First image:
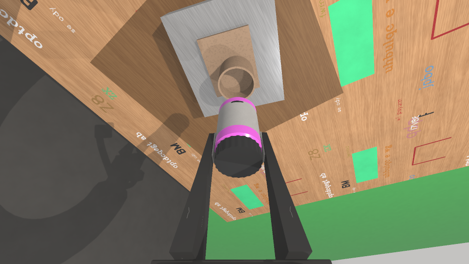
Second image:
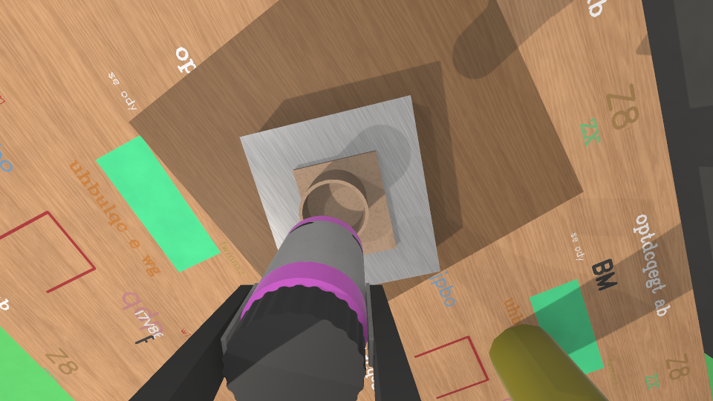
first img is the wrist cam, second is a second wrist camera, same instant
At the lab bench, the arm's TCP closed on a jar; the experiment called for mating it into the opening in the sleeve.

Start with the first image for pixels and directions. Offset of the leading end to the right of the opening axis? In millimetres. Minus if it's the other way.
0.5
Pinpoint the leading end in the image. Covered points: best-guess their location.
(237, 112)
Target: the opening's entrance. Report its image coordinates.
(236, 85)
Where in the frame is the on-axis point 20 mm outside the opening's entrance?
(236, 92)
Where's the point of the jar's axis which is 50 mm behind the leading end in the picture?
(238, 144)
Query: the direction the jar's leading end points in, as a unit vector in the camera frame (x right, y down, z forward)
[0.00, -0.64, 0.76]
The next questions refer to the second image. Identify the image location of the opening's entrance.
(333, 213)
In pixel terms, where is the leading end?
(323, 251)
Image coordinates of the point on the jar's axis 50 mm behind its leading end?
(307, 318)
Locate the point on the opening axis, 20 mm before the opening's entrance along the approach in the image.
(331, 223)
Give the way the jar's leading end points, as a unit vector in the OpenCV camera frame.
[0.00, -0.28, 0.96]
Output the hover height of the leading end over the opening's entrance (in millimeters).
63.2 mm
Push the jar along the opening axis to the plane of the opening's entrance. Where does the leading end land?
(333, 212)
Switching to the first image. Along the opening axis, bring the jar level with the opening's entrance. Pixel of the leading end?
(237, 86)
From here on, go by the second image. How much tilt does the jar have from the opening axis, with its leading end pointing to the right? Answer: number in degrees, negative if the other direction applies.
0
